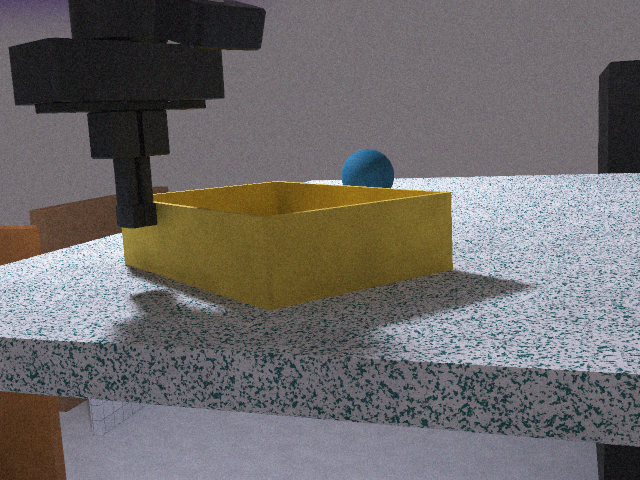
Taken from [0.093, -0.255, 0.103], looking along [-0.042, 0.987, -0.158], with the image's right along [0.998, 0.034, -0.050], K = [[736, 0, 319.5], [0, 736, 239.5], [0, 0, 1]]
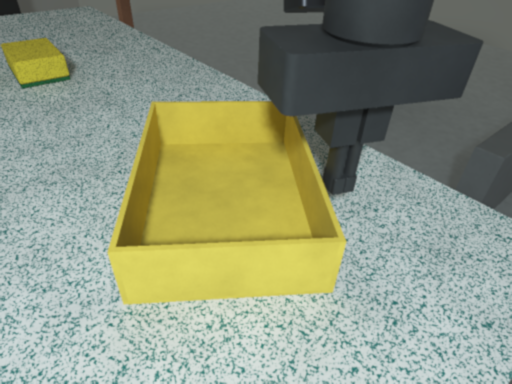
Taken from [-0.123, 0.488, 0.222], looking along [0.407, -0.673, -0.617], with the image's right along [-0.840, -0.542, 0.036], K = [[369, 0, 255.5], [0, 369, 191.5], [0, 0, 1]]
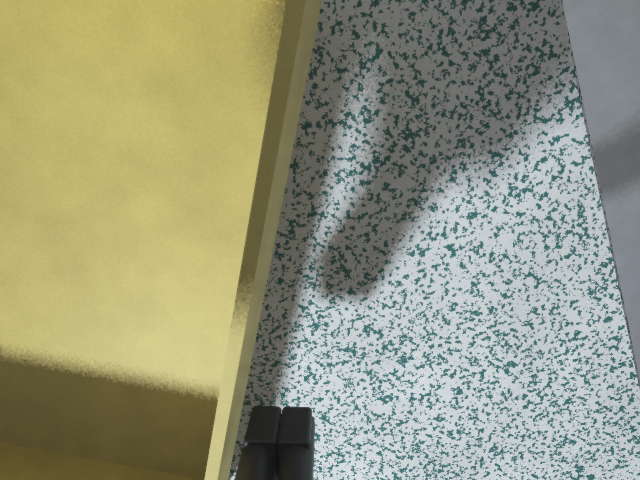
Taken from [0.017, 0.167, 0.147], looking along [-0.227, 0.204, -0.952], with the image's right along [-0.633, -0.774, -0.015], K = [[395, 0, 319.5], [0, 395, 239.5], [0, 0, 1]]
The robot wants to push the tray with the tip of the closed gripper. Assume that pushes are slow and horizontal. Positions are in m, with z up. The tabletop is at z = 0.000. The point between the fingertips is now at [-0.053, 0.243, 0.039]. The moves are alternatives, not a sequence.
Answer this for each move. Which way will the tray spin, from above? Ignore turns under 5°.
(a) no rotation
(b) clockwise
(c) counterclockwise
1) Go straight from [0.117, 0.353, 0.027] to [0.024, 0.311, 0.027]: c
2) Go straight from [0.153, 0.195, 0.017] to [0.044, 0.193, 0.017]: b
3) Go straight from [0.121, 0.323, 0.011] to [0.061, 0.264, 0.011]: b
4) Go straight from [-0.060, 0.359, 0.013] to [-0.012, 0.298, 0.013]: c
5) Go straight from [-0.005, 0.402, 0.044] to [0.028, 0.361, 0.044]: b
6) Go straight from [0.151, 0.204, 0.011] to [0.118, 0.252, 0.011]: c
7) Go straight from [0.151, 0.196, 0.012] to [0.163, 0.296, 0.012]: c
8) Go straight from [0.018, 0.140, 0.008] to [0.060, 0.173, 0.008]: c
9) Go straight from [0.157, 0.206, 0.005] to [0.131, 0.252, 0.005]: c
